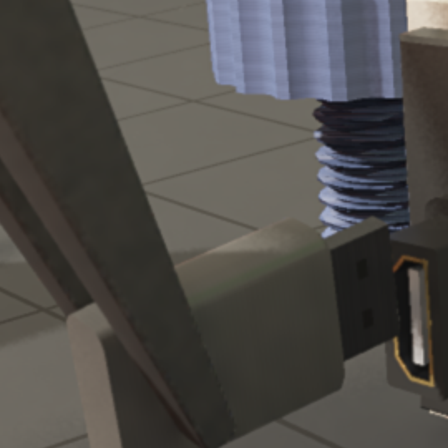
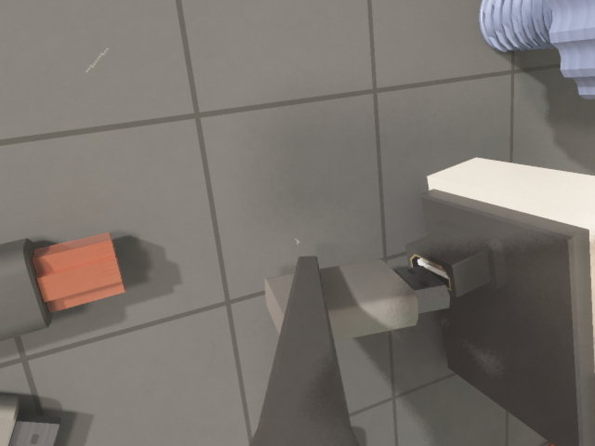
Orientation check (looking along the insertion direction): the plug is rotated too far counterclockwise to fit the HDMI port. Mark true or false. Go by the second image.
False

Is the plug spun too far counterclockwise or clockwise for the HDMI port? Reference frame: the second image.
Clockwise

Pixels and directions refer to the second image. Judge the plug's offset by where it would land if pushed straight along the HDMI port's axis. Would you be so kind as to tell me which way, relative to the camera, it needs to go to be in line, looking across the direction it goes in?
Away from the camera

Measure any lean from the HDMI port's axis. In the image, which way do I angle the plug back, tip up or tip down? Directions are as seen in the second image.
Tip up

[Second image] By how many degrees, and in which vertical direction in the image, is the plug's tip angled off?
13° down

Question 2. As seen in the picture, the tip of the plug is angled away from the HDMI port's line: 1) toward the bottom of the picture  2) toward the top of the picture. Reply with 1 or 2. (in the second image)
1

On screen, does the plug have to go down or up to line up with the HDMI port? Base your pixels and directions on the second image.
Up

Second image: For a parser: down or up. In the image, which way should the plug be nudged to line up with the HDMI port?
up

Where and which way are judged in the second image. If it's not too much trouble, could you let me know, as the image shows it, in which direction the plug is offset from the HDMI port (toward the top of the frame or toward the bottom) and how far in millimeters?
Toward the bottom of the frame, 3 mm
